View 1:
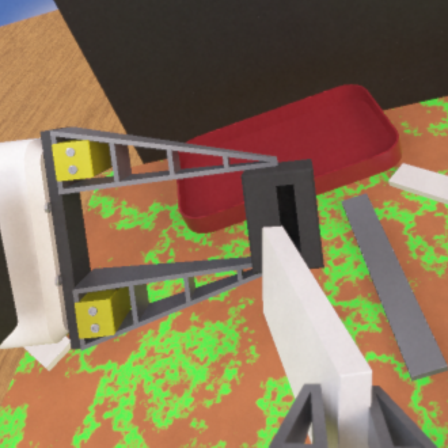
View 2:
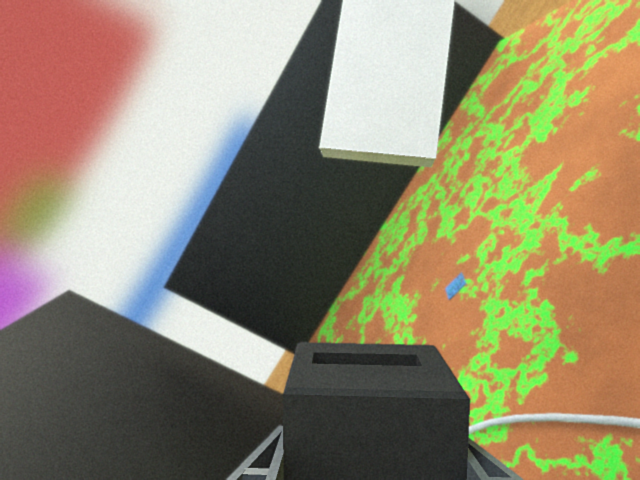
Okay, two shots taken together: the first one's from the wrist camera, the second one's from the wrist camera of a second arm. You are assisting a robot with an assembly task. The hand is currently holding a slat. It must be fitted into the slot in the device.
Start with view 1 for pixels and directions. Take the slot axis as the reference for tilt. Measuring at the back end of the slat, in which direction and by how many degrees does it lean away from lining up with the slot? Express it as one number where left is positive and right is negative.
-15°

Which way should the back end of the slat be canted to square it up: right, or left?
It should be canted left.
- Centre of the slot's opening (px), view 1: [288, 219]
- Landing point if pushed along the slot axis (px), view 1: [278, 223]
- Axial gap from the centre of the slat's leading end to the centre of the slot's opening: 56 mm
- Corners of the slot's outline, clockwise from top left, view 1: [275, 186], [293, 184], [301, 252], [283, 254]
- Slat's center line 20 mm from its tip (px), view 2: [386, 86]

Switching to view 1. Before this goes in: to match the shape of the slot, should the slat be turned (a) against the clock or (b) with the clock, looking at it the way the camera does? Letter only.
a

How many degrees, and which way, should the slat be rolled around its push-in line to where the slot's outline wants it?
6° counterclockwise.
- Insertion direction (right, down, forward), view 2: [0.00, 0.99, 0.11]
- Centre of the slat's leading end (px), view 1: [272, 268]
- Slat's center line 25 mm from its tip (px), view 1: [291, 308]
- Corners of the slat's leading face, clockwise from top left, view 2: [319, 147], [435, 158], [431, 167], [322, 157]
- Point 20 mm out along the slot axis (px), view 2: [366, 290]
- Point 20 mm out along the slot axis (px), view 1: [287, 232]

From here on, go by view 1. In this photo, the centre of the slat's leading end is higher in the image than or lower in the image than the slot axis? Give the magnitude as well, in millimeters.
2 mm lower

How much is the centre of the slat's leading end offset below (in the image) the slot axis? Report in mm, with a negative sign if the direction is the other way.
2

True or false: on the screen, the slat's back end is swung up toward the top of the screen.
False
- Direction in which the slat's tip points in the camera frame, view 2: [-0.15, 0.98, -0.13]
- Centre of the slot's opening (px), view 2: [365, 359]
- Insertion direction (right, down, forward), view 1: [0.08, -0.07, 0.99]
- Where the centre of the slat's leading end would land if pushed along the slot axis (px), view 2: [372, 366]
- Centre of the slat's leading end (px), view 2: [376, 157]

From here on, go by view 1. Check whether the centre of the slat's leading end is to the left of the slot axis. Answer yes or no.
Yes

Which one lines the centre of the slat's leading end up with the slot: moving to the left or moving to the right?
Right
